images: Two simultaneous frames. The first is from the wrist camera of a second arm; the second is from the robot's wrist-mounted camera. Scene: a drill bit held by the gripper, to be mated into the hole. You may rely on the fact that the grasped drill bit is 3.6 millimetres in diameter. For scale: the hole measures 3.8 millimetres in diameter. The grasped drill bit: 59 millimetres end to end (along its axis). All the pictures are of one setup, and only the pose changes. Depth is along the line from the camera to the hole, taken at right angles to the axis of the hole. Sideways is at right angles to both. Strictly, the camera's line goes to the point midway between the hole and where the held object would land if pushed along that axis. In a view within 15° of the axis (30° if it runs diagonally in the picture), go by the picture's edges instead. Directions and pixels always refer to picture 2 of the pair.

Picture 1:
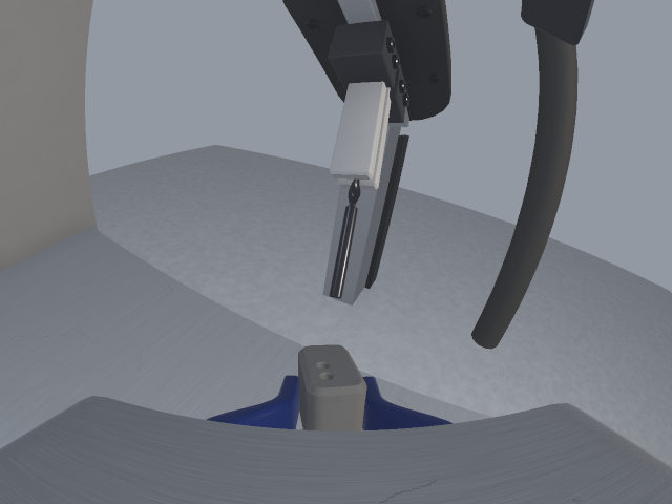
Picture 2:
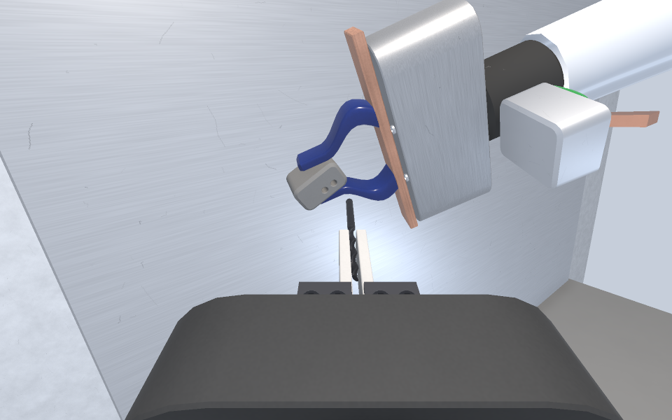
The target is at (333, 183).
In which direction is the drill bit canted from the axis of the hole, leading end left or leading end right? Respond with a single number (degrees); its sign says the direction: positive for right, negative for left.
15
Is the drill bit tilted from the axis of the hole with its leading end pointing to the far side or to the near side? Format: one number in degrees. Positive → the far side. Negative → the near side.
11
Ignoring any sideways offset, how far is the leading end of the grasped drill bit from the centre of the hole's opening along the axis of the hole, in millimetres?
25.7 mm

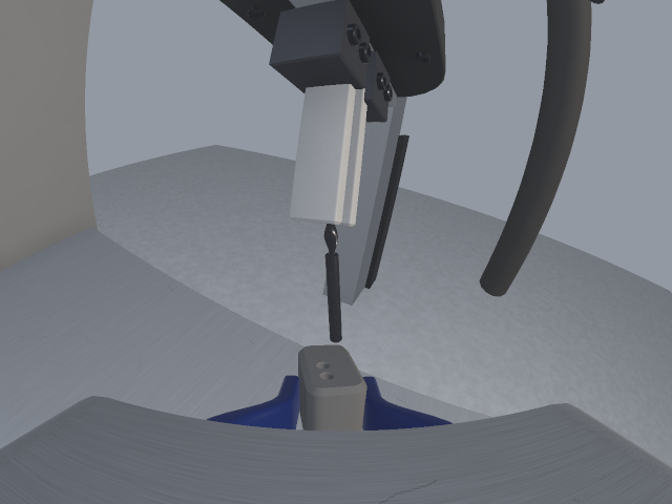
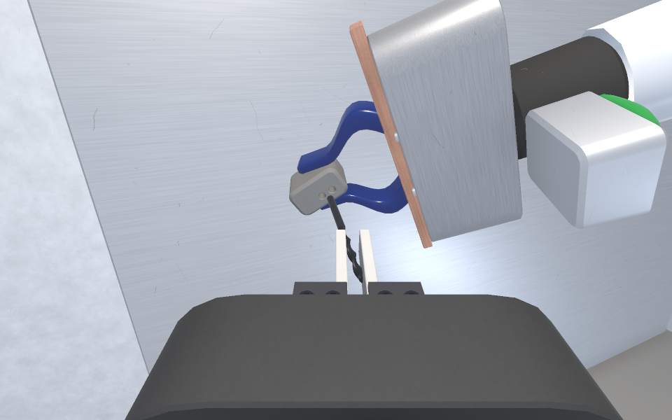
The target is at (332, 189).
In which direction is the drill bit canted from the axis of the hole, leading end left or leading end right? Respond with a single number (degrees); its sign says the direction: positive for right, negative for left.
-7
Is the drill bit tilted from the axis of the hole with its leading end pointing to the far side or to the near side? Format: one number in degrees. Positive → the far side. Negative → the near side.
-3
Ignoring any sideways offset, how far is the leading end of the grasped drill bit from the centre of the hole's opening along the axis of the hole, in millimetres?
12.0 mm
